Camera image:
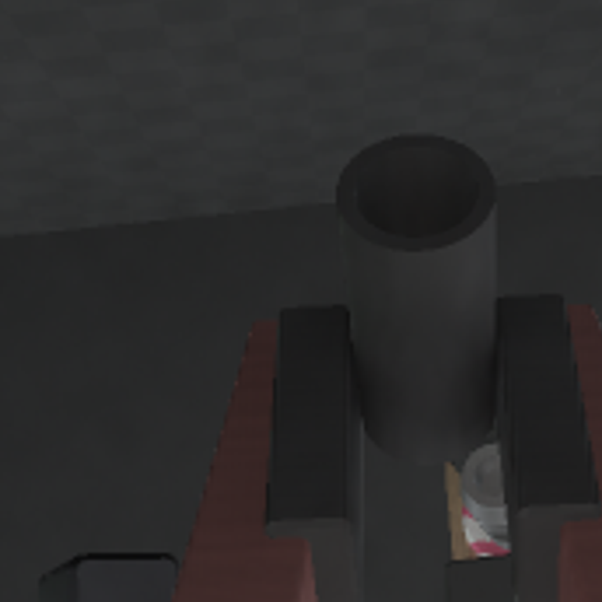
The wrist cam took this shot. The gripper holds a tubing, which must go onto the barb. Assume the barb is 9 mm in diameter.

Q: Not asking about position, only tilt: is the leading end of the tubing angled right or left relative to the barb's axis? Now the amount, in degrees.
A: left, 9°
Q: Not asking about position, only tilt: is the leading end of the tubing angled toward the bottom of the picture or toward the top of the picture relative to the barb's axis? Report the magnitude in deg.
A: down, 19°
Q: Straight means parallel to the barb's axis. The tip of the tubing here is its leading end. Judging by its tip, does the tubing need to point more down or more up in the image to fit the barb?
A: up
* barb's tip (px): (494, 475)
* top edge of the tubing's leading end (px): (429, 358)
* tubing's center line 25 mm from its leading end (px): (417, 224)
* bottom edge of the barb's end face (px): (494, 507)
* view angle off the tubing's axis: 36°
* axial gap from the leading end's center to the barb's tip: 25 mm
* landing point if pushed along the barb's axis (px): (475, 479)
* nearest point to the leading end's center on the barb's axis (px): (450, 406)
